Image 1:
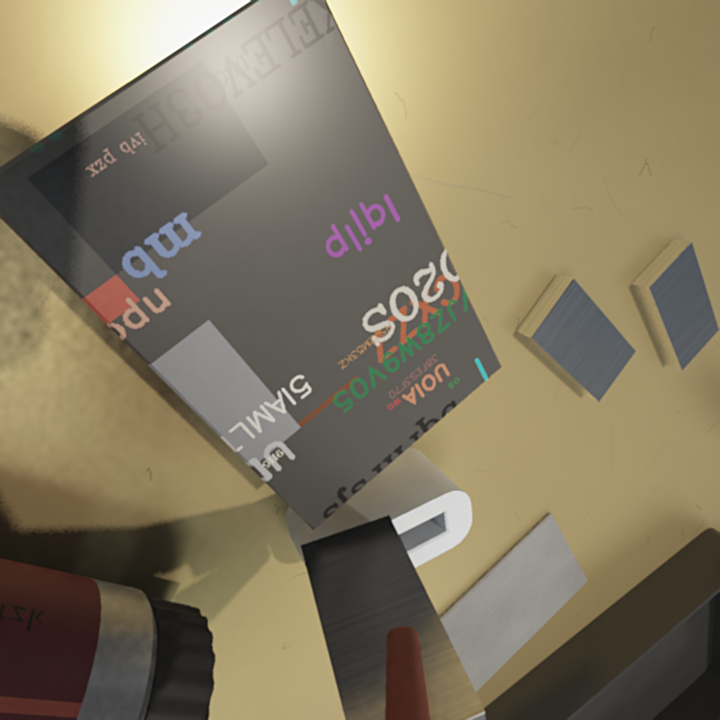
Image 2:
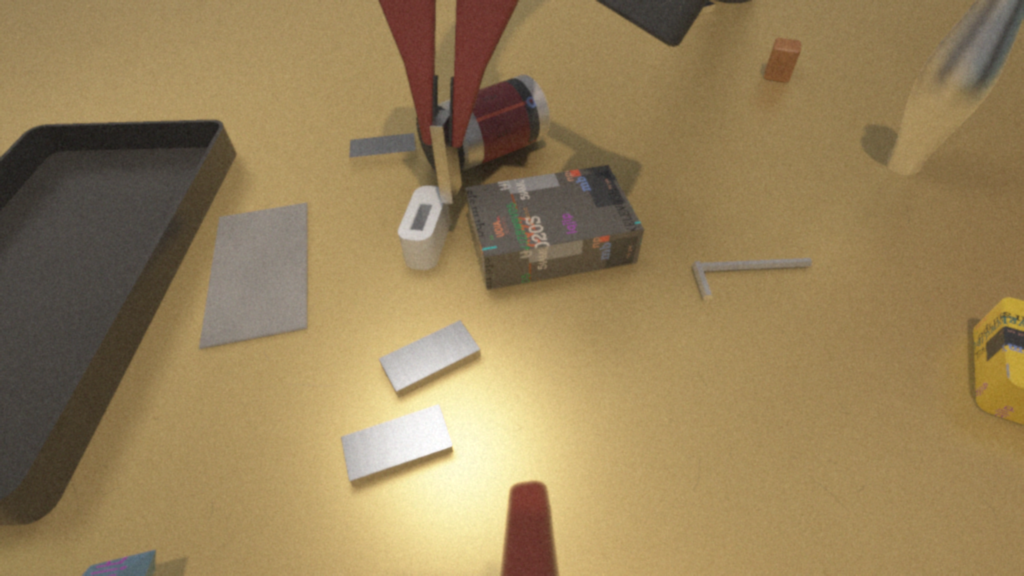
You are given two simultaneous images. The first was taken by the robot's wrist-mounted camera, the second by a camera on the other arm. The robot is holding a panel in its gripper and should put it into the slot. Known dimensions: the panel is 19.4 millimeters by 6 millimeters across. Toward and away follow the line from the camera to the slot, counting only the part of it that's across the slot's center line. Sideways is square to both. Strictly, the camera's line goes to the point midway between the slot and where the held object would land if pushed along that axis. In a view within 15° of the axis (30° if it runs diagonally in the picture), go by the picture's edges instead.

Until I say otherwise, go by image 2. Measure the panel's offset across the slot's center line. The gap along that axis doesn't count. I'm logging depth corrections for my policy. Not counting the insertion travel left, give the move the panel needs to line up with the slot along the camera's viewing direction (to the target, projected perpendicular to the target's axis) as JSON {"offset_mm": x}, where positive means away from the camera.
{"offset_mm": -11}
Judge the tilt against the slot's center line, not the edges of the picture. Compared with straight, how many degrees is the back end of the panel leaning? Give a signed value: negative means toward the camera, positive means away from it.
+10°
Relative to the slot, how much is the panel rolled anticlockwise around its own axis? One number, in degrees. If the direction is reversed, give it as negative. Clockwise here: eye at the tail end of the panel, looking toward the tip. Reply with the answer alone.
0
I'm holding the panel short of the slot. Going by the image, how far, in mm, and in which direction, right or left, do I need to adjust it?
17 mm, left
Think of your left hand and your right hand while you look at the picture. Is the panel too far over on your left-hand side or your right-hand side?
It's too far over on the right-hand side.
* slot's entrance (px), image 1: (411, 540)
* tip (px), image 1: (347, 539)
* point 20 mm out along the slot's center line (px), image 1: (461, 602)
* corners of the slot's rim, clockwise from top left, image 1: (372, 549), (445, 512), (447, 532), (376, 569)
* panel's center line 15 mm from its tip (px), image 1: (369, 598)
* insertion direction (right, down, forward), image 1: [-0.43, -0.34, 0.84]
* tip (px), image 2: (451, 194)
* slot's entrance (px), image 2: (421, 216)
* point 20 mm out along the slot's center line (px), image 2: (415, 185)
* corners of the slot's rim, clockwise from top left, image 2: (420, 203), (432, 204), (422, 230), (409, 229)
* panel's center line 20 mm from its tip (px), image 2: (447, 158)
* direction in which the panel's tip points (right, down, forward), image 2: [0.06, 0.77, 0.64]
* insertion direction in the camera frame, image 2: [0.03, 0.65, 0.76]
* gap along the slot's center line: 3 mm
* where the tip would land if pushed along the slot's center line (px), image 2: (452, 198)
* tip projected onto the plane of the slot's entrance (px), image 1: (341, 530)
